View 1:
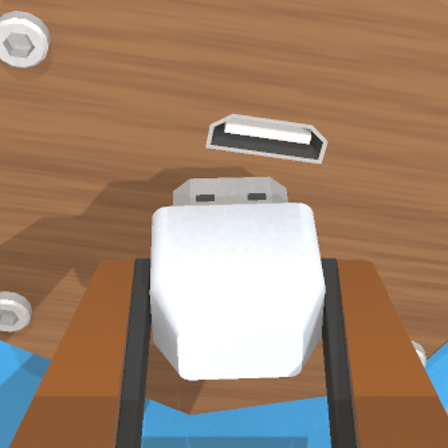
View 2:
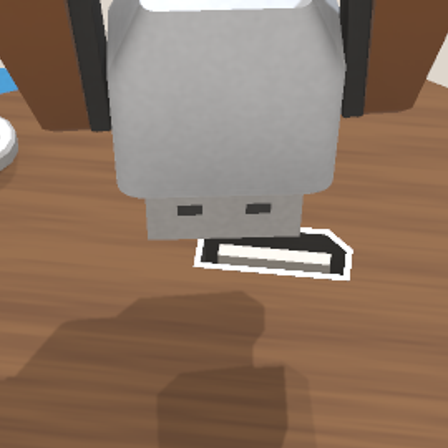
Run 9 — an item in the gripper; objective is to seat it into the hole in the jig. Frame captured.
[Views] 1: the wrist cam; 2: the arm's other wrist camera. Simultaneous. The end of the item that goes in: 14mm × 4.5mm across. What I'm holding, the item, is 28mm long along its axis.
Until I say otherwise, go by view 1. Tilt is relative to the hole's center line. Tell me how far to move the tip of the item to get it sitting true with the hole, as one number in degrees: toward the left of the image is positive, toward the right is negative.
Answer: -3°
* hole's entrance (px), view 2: x=274, y=249

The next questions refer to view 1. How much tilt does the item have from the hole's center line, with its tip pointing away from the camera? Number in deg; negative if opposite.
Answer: 3

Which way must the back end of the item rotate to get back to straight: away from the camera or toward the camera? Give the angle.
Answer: Away from the camera, 3°
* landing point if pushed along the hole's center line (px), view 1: x=230, y=151

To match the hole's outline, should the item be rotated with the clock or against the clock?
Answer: with

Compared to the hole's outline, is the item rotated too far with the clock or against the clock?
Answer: against

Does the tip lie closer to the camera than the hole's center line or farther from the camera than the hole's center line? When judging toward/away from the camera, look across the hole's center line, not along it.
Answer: farther

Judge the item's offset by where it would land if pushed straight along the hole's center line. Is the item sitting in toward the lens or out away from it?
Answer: out

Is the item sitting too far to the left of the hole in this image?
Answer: Yes

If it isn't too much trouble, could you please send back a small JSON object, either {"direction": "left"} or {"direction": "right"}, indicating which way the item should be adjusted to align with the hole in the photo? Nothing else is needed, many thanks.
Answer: {"direction": "right"}
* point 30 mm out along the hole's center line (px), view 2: x=274, y=25
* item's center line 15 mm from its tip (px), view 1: x=234, y=270
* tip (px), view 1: x=229, y=191
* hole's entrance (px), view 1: x=268, y=137
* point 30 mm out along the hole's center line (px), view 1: x=274, y=305
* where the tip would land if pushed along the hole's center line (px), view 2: x=225, y=270
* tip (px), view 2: x=222, y=221
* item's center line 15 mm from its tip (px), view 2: x=224, y=104

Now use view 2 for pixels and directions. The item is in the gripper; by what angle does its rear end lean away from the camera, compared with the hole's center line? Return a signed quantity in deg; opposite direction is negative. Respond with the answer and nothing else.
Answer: 3

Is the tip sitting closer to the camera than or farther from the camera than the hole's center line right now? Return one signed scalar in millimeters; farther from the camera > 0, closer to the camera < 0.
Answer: -2.4

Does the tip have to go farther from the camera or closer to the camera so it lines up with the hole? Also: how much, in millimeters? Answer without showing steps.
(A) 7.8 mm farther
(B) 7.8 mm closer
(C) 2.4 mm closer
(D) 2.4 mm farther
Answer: D
